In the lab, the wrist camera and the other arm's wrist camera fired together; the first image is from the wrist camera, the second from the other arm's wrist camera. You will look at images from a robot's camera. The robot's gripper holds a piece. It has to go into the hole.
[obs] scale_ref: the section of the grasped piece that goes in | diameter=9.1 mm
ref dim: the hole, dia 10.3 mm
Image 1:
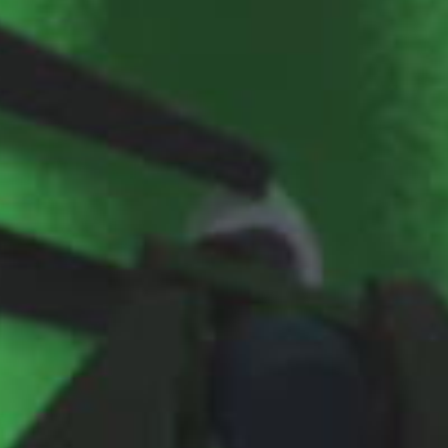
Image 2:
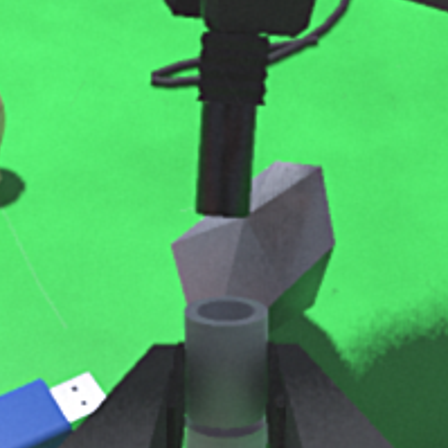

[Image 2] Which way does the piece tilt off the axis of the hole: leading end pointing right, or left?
left
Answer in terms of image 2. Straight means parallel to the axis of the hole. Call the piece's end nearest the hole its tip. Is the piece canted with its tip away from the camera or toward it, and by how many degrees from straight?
Tip toward the camera, 9°
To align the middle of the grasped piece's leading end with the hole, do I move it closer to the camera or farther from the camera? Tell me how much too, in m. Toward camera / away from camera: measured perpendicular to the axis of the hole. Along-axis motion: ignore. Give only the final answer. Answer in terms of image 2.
farther, 0.0051 m
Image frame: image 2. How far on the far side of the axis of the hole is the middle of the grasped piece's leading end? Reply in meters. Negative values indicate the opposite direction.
-0.0051
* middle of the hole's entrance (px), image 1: x=256, y=270
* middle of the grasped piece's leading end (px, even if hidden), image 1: x=219, y=273
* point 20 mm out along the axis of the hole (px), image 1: x=264, y=298
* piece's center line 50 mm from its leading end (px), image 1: x=308, y=435
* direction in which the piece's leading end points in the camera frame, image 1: [-0.18, -0.17, 0.97]
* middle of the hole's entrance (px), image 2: x=225, y=310
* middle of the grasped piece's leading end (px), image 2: x=222, y=214
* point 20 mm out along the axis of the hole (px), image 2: x=225, y=198
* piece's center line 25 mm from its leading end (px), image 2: x=232, y=59
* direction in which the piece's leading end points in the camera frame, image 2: [-0.07, 0.99, 0.15]
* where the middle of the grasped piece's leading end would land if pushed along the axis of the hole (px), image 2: x=222, y=321
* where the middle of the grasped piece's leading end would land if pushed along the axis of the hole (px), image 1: x=215, y=250
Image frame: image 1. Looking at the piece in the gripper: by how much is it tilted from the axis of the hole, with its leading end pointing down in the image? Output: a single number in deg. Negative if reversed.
-7
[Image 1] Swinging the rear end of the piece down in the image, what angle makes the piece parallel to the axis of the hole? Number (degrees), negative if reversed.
-7
